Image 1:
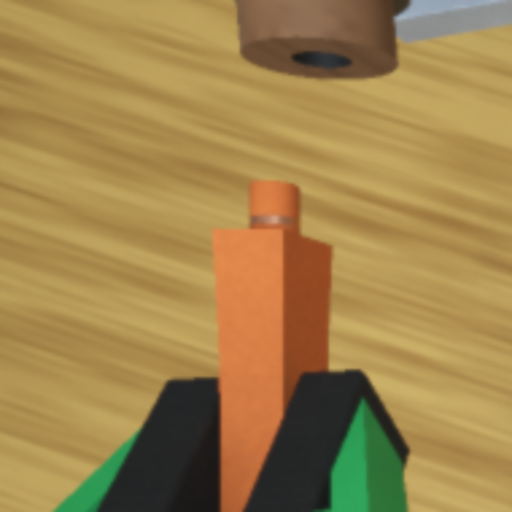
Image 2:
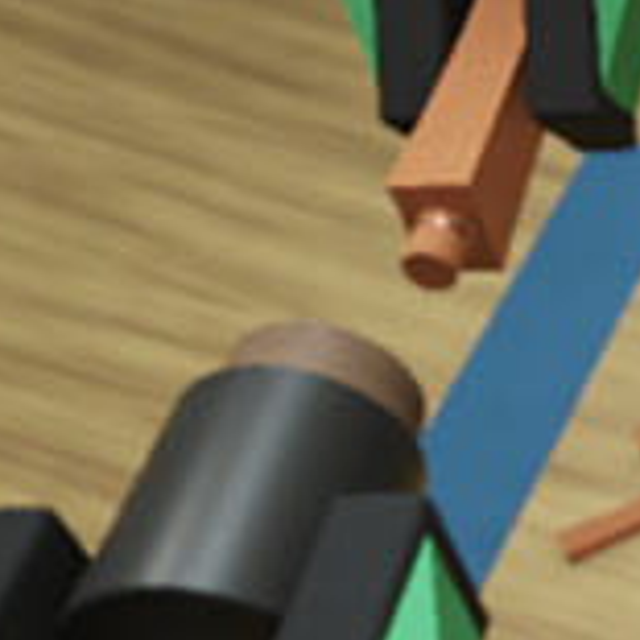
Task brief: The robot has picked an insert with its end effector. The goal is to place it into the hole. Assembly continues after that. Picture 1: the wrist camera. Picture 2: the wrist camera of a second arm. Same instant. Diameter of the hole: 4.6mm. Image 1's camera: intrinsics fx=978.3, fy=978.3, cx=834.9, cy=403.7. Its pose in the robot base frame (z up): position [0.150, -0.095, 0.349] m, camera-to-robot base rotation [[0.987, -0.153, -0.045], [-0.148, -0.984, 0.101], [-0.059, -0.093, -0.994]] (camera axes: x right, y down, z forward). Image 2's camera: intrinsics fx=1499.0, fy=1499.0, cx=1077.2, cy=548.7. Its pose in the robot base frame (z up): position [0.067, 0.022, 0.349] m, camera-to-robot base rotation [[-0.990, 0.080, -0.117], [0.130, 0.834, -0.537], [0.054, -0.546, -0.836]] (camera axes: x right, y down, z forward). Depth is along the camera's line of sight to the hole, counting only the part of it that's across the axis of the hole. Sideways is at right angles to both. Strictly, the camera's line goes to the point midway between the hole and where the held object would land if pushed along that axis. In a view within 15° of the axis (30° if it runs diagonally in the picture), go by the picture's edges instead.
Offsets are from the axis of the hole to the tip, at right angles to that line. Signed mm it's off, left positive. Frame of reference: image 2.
-2.9 mm

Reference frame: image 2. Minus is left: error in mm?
2.9 mm

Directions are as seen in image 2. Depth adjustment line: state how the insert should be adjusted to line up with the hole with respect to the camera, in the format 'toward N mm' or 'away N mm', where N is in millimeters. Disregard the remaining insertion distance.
away 3.6 mm

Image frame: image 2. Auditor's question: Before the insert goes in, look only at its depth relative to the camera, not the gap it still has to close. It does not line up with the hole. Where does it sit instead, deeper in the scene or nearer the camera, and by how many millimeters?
Nearer the camera, 3.6 mm

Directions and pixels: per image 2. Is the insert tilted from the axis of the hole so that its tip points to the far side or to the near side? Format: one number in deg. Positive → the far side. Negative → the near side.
4

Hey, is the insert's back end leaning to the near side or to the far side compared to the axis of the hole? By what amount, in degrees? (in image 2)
Near side, 4 degrees

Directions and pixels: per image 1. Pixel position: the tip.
(275, 185)

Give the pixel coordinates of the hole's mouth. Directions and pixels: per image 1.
(321, 60)

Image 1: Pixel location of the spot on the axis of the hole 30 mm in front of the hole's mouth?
(347, 392)

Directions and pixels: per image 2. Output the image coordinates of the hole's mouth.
(329, 392)

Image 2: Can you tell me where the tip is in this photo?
(428, 272)

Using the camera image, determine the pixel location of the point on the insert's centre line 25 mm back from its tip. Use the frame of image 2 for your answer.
(511, 69)

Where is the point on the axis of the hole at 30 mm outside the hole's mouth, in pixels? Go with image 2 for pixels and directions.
(438, 142)

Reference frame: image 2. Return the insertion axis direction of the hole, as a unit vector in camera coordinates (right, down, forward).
[0.04, 0.75, -0.66]

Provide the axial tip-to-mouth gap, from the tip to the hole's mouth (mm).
11.2 mm

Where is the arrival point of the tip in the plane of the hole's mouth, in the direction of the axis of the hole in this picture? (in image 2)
(387, 375)

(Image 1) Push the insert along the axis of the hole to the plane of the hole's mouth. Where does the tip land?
(264, 58)

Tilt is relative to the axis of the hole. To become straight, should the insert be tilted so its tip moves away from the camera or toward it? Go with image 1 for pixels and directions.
It should be tilted so its tip moves toward the camera.

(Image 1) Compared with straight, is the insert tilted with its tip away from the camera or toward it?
It's tilted with its tip away from the camera.
